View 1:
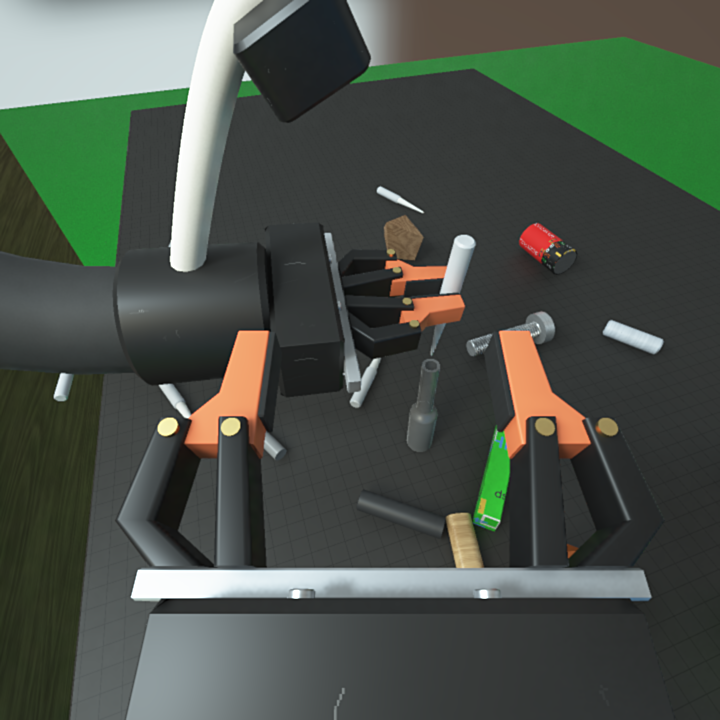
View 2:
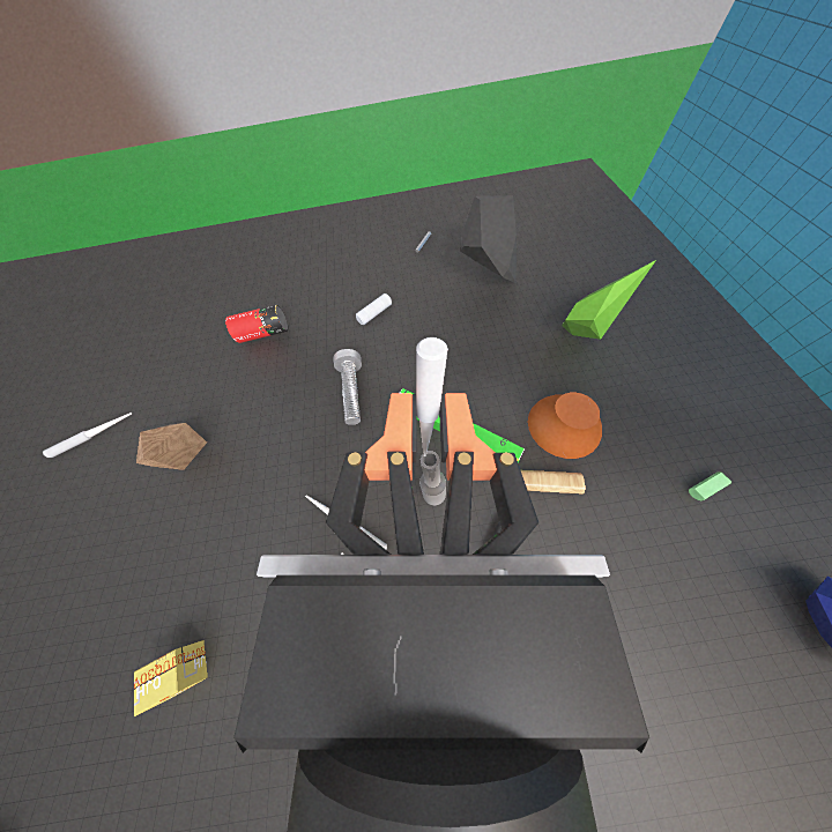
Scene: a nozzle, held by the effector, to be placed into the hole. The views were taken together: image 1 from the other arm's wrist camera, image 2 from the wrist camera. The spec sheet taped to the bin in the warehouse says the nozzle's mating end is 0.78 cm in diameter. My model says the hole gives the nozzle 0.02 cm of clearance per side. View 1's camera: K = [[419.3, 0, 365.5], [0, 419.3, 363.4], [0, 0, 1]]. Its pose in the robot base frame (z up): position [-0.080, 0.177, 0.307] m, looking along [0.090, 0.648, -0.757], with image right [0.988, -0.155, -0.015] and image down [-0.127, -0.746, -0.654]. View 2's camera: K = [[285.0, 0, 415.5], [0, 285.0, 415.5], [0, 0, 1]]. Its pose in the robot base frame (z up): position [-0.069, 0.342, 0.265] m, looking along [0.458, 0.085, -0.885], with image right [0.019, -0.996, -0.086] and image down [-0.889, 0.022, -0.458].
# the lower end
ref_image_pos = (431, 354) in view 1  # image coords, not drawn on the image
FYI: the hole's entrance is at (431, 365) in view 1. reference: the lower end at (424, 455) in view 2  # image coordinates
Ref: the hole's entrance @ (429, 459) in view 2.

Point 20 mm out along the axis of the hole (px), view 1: (434, 344)
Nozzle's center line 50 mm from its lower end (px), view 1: (448, 298)
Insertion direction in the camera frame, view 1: [0.02, 0.65, 0.76]
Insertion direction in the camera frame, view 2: [0.09, 0.46, 0.88]
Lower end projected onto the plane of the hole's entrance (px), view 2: (425, 459)
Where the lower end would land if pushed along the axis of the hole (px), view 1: (430, 362)

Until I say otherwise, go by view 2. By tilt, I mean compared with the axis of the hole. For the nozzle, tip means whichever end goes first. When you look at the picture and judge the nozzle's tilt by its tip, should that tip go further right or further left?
The tip should go further right.

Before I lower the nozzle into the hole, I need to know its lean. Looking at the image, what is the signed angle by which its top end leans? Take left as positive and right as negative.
-5°

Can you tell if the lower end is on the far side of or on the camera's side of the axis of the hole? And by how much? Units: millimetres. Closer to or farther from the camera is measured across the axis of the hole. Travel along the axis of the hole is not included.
Far side, 0.5 mm

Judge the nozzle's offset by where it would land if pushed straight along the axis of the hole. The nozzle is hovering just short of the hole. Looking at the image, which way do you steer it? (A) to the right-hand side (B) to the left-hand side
A

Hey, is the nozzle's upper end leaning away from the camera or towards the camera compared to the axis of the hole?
Away

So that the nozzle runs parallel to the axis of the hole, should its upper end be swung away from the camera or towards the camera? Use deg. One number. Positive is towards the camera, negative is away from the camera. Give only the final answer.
3
